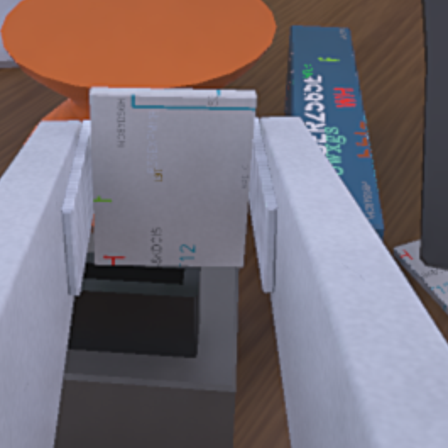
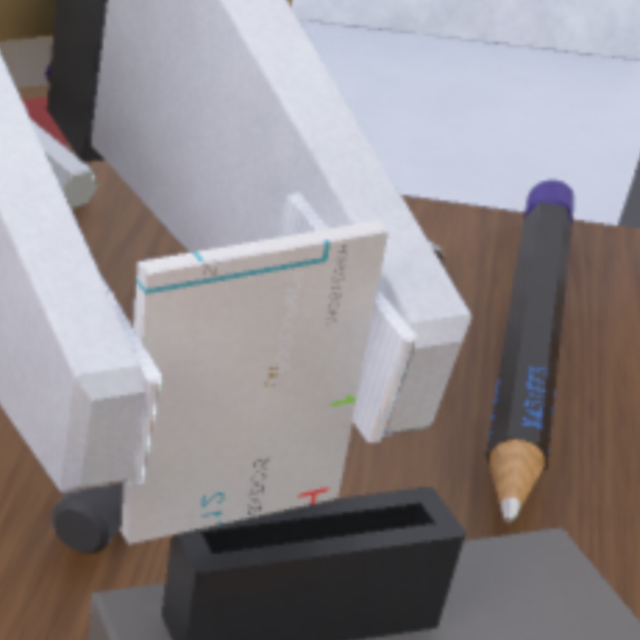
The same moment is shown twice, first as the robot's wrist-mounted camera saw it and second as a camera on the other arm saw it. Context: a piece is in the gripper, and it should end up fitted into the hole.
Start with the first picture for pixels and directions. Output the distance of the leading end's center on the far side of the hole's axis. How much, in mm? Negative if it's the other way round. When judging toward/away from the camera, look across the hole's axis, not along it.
-1.9

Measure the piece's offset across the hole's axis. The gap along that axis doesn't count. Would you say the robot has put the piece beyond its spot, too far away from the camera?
No

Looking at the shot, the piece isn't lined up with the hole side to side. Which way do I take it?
Left

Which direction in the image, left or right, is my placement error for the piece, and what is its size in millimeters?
Right, 10.3 mm

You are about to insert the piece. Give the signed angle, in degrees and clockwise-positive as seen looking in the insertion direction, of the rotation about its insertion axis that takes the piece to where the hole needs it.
+5°

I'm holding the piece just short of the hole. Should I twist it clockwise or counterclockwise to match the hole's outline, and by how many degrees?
Clockwise, 5 degrees.

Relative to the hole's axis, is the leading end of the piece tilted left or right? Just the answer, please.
Left
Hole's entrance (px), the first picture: (107, 271)
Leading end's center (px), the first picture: (169, 262)
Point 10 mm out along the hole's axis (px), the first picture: (104, 224)
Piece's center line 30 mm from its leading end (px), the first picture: (172, 103)
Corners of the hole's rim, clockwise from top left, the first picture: (34, 259), (185, 268), (183, 284), (28, 275)
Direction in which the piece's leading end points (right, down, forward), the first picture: [-0.02, 0.89, 0.46]
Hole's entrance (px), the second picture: (319, 527)
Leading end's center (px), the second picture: (230, 516)
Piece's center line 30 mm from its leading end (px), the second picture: (262, 264)
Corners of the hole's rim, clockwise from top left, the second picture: (200, 531), (420, 502), (436, 523), (212, 554)
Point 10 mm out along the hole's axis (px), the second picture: (334, 453)
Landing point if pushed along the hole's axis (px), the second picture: (227, 538)
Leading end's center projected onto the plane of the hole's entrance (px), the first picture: (169, 276)
